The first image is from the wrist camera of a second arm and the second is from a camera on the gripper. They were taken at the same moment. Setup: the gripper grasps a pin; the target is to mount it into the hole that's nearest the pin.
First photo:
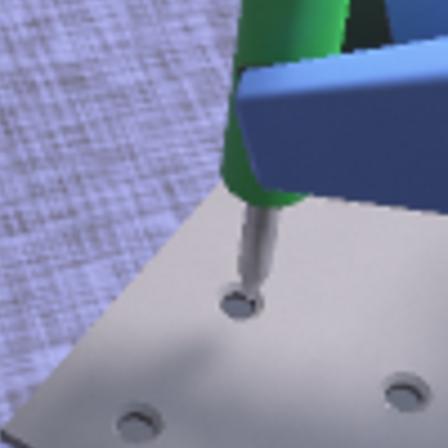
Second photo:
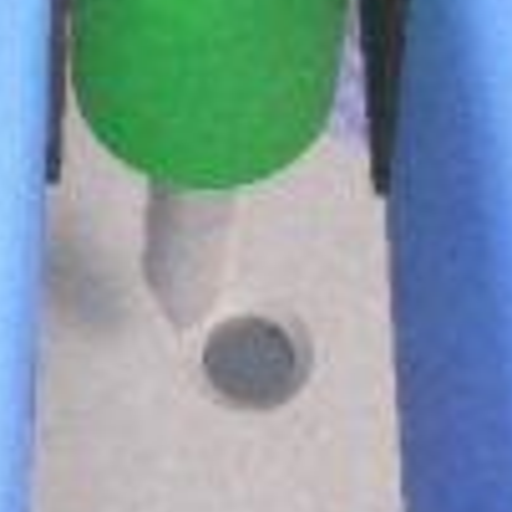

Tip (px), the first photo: (249, 300)
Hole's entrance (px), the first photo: (238, 301)
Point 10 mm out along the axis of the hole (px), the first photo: (247, 261)
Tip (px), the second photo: (182, 329)
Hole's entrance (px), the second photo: (249, 350)
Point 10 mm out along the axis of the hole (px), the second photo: (259, 279)
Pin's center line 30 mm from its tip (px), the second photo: (204, 60)
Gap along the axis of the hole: 6.2 mm
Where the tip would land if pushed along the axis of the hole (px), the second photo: (178, 372)
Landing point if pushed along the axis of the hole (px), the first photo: (244, 324)
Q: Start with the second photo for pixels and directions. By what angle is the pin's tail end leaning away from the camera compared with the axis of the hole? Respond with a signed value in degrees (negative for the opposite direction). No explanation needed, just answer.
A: 2
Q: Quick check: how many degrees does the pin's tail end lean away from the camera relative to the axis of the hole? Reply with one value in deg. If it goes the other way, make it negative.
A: 2
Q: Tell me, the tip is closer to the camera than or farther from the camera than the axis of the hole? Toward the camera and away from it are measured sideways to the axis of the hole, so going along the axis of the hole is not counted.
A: Closer
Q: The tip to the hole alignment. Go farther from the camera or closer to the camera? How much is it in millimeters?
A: Farther, 2.0 mm
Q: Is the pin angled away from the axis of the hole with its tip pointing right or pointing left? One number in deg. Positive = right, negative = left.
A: 0
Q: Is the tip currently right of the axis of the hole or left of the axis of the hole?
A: Left
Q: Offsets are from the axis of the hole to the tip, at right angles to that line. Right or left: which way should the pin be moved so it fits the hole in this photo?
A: right
